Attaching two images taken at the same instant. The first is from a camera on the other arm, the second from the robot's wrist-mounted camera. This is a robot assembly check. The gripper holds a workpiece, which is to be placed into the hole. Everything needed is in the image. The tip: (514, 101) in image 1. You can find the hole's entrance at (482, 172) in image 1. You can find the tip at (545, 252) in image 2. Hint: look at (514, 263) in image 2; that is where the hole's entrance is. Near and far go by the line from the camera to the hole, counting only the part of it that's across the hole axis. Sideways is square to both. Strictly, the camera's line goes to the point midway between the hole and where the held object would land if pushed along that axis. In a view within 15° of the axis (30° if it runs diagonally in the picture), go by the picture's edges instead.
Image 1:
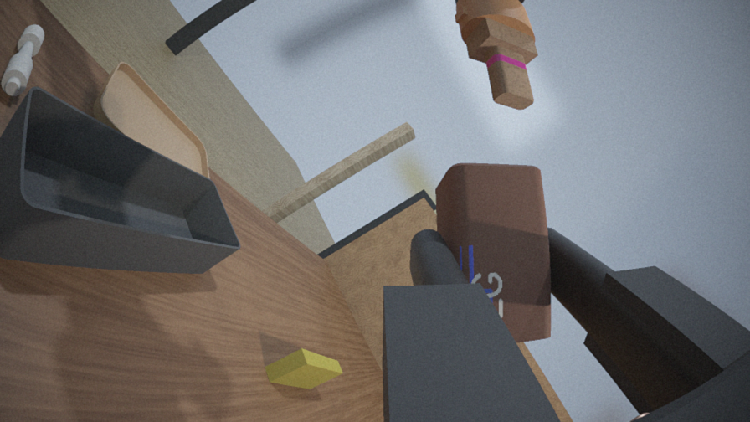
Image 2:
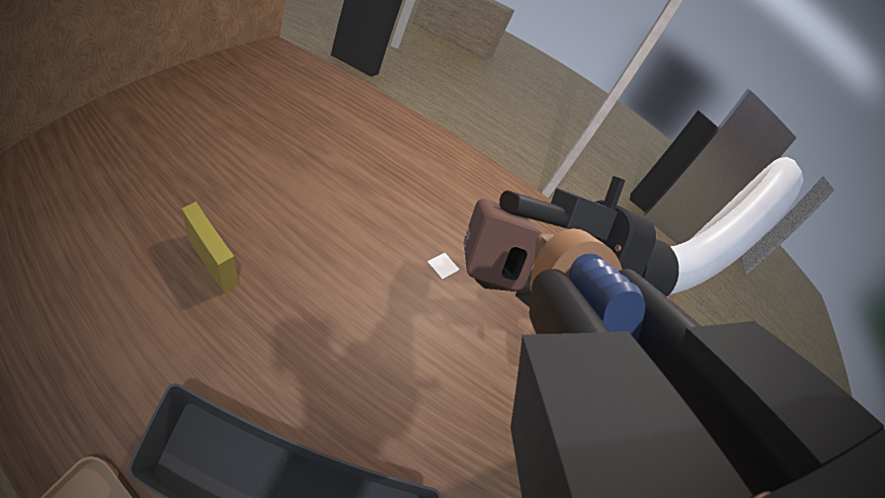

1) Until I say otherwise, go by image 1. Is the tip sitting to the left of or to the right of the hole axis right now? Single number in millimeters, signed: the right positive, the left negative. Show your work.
Tip at (514, 101), hole at (482, 172)
Gap along the axis ≈ 30.0 mm
Pushed straight in, it lands at (526, 170)
Its miss has a component of 43.7 px to the right
Scale that way ≈ 2.6 px/mm
Offset = 43.7 / 2.6 = 16.8 mm
So: 16.8
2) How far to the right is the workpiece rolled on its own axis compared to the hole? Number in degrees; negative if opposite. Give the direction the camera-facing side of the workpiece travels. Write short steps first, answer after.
Across its tip, its midline runs from (507, 106) to (521, 96)
Matched to the hole, that would run from (510, 107) to (518, 96)
So it's rolled about 17° to the right
So: 17
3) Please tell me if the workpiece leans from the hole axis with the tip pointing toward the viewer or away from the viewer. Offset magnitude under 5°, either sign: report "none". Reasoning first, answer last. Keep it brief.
Tip at (514, 101)
50 mm back along its center line: (493, 16)
If it were straight, that would be at (492, 17)
The difference has a component of 1.2 px toward the viewer
At about 1.4 px/mm, that's 1.2 / 1.4 = 0.9 mm
Its back end leans asin(0.9 / 50) = 1° that way, so its tip points away from the viewer
So: none
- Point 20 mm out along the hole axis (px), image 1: (476, 124)
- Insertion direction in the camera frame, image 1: [0.00, 0.98, -0.22]
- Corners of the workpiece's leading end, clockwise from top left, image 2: (536, 234), (556, 234), (553, 270), (533, 270)
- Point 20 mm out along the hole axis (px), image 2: (520, 276)
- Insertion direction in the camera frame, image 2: [0.03, -0.27, 0.96]
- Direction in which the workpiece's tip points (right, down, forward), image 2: [0.01, -0.27, 0.96]
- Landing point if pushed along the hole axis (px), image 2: (531, 237)
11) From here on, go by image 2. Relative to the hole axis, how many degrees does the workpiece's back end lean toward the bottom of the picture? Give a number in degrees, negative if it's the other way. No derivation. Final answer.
0
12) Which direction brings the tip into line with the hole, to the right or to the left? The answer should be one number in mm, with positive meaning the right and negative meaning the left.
-8.6
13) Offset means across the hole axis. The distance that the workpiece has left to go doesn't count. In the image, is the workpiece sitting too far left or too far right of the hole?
Right
